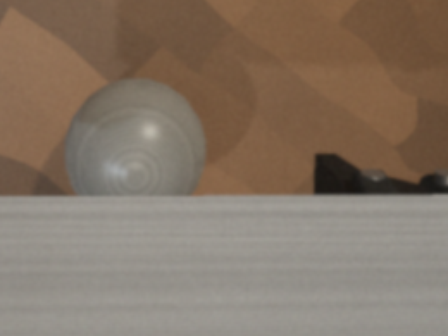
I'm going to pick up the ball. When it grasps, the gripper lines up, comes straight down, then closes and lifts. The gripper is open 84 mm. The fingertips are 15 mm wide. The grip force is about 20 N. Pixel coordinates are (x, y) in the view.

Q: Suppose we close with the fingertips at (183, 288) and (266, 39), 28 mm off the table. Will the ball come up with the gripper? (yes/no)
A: no
